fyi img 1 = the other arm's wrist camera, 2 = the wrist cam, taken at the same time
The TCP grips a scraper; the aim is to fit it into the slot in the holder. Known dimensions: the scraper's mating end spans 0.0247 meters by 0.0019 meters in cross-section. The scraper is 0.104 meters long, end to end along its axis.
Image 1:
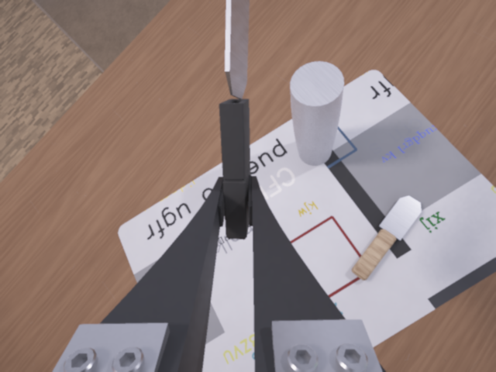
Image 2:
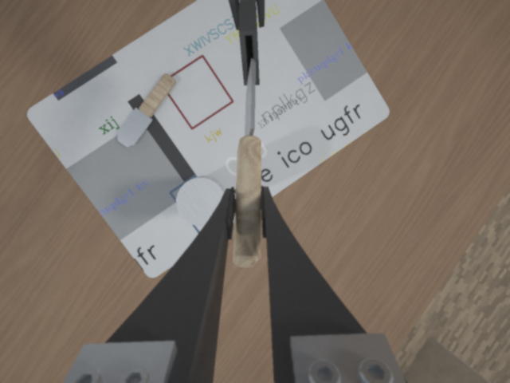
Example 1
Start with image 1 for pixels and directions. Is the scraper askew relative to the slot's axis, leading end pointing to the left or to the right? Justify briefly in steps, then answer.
Leading end at (236, 97)
30 mm back along its center line: (238, 21)
If it were straight, that would be at (233, 17)
The difference has a component of 4.5 px to the right
At about 2.48 px/mm, that's 4.5 / 2.48 = 1.8 mm
Its rear end leans asin(1.8 / 30) = 3° that way, so its leading end points to the left
Answer: Left
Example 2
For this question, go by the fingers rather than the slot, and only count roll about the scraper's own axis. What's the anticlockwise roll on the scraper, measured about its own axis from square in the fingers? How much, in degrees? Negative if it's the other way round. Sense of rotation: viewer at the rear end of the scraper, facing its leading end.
-11
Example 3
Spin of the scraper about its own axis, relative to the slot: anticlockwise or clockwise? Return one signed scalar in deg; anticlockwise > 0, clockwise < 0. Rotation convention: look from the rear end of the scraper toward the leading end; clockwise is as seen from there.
-12
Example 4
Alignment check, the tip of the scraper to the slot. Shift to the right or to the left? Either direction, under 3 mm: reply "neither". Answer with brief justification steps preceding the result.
Leading end at (236, 97), slot at (235, 100)
Gap along the axis ≈ 1.3 mm
Pushed straight in, it lands at (236, 100)
Its miss has a component of 0.8 px to the right
Scale that way ≈ 2.36 px/mm
Offset = 0.8 / 2.36 = 0.3 mm
Answer: neither
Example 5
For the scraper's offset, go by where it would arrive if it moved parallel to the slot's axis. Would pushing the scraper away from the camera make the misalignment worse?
Yes
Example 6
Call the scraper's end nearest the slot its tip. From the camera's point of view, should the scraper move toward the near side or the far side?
Toward the near side.
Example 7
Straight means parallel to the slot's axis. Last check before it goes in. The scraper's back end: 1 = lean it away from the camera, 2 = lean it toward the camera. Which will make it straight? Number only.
2
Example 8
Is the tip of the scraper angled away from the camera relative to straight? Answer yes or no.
no
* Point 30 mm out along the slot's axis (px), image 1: (233, 19)
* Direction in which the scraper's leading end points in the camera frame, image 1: [-0.03, 0.99, 0.16]
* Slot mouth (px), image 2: (250, 60)
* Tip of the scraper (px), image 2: (250, 68)
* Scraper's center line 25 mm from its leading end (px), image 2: (249, 106)
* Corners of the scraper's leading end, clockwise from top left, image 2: (251, 58), (253, 58), (249, 77), (248, 77)
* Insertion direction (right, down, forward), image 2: [-0.02, -0.84, 0.55]
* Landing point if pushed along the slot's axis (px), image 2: (250, 66)
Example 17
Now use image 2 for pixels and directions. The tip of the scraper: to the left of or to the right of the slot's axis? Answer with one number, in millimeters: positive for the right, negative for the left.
0.2
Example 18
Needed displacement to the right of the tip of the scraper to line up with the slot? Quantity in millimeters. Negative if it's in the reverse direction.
-0.2
